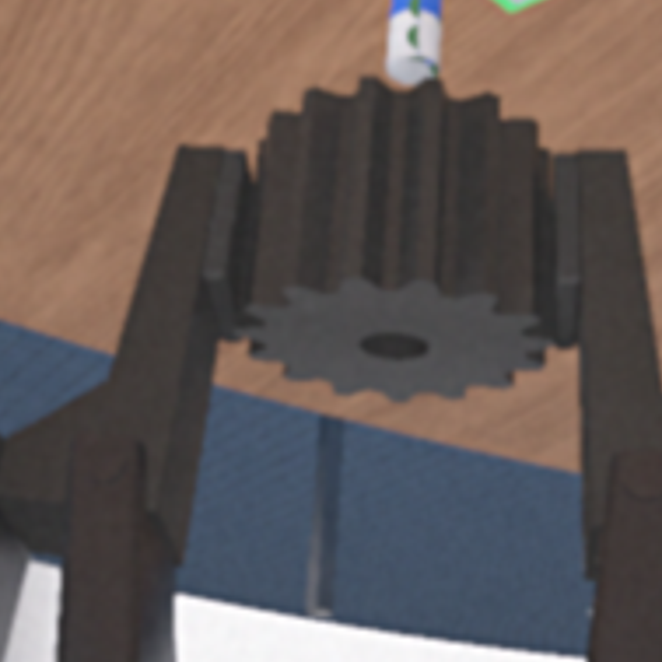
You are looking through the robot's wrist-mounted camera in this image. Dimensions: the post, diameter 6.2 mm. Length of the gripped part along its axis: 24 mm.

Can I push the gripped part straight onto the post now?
Yes. It's lined up and straight, so guide it straight on.
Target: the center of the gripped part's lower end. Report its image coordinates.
(404, 157)
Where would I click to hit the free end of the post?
(413, 70)
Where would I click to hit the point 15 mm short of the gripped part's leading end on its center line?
(398, 274)
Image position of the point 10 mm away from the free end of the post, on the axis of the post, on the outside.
(409, 140)
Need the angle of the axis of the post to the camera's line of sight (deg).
56
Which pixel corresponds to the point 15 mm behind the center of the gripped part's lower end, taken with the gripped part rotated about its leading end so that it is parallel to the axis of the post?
(398, 274)
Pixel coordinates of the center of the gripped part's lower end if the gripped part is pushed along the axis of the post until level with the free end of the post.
(409, 68)
